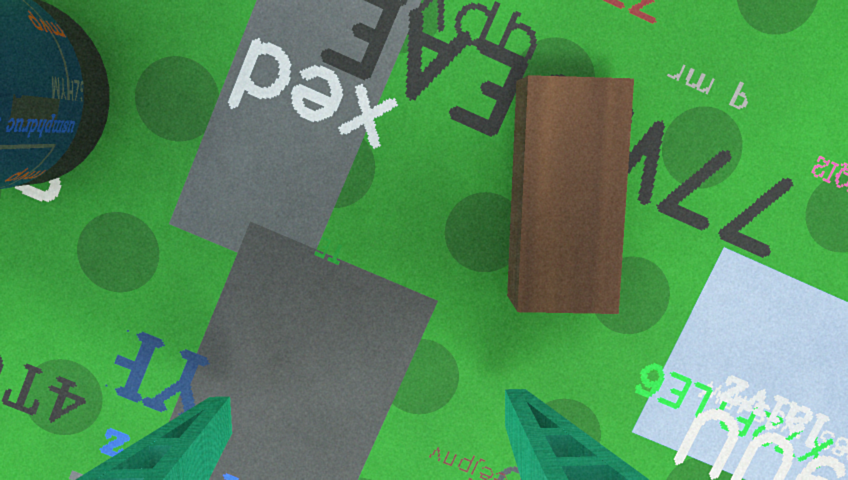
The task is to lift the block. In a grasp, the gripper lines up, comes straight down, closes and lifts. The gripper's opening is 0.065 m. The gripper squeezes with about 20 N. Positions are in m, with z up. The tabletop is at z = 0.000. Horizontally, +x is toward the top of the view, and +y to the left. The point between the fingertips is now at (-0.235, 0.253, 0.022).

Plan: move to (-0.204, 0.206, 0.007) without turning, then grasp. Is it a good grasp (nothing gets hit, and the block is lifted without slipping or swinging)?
Yes

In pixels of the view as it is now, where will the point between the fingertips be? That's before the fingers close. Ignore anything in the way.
(556, 272)

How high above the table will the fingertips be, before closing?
0.007 m

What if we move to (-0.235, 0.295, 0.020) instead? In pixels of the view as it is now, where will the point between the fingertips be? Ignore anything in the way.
(192, 409)

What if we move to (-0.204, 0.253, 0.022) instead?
(367, 282)
